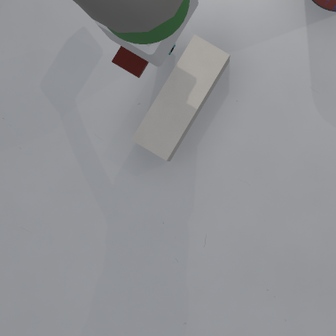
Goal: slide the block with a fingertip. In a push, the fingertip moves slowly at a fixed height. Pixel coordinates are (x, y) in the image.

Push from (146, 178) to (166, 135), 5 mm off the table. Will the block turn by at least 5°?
No.
